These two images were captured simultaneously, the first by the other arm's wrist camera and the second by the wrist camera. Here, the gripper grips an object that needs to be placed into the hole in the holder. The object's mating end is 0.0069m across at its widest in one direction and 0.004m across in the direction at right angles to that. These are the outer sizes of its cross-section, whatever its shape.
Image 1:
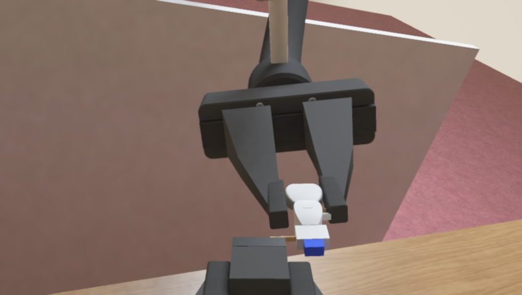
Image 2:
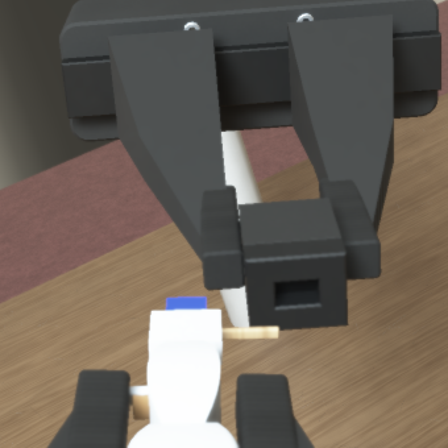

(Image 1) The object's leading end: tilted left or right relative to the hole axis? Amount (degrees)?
1 degree left
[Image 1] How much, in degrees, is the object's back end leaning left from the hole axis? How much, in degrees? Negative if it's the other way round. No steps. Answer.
-1
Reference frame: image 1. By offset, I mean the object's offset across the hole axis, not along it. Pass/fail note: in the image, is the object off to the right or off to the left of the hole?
Off to the right
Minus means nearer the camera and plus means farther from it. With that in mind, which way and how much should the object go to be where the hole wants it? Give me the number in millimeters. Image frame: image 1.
-2.4 mm
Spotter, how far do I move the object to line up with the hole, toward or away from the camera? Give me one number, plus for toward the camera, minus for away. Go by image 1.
+2.4 mm
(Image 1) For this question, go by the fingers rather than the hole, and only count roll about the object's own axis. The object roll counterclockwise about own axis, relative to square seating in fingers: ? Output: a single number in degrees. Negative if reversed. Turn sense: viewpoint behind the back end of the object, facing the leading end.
4
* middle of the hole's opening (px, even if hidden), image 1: (258, 255)
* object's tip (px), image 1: (314, 251)
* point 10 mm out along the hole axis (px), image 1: (258, 239)
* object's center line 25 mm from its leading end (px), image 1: (307, 218)
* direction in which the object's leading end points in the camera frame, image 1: [0.00, 0.34, -0.94]
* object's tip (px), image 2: (186, 306)
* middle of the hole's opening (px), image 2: (297, 294)
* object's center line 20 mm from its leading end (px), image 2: (185, 372)
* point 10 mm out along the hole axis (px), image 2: (303, 323)
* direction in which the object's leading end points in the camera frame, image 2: [0.00, -0.36, 0.93]
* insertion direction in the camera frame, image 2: [-0.02, -0.35, 0.94]
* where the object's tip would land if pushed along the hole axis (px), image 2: (186, 300)
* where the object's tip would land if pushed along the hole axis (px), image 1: (315, 254)
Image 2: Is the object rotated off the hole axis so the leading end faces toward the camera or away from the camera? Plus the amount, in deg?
1 degree toward
